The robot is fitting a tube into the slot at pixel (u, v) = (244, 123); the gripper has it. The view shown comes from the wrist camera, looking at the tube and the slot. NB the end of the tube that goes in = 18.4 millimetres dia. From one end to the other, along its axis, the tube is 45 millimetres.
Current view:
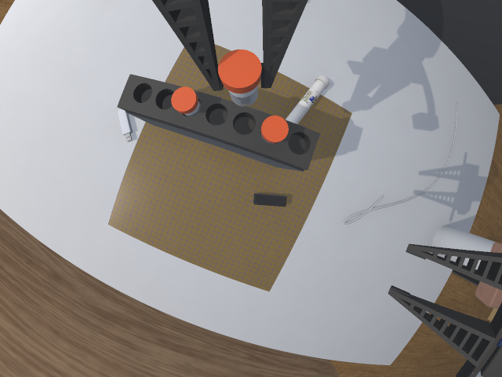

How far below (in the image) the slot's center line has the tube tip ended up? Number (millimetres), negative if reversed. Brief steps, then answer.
Tip at (244, 94), slot at (244, 123)
Gap along the axis ≈ 59.8 mm
Pushed straight in, it lands at (245, 113)
Its miss has a component of 10.2 px toward the top of the picture
Scale that way ≈ 1.06 px/mm
Offset = 10.2 / 1.06 = 9.6 mm
=> -9.6
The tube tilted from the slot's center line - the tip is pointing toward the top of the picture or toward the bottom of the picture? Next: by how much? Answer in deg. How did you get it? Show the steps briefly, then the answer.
Tip at (244, 94)
30 mm back along its center line: (241, 78)
If it were straight, that would be at (243, 78)
The difference has a component of 0.1 px toward the top of the picture
At about 1.61 px/mm, that's 0.1 / 1.61 = 0.1 mm
Its rear end leans asin(0.1 / 30) = 0° that way
=> 0 deg
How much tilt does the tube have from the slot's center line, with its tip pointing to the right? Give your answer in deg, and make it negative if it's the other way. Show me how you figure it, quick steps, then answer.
Tip at (244, 94)
30 mm back along its center line: (241, 78)
If it were straight, that would be at (243, 78)
The difference has a component of 1.8 px to the left
At about 1.78 px/mm, that's 1.8 / 1.78 = 1.0 mm
Its rear end leans asin(1.0 / 30) = 2° that way, so its tip points to the right
=> 2
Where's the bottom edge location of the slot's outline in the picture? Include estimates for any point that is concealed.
(244, 134)
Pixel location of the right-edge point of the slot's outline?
(255, 123)
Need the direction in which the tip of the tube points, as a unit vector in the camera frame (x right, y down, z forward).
[0.02, -0.08, 1.00]
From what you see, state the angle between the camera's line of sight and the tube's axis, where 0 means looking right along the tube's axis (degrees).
18 deg
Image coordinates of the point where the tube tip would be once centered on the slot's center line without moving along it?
(242, 107)
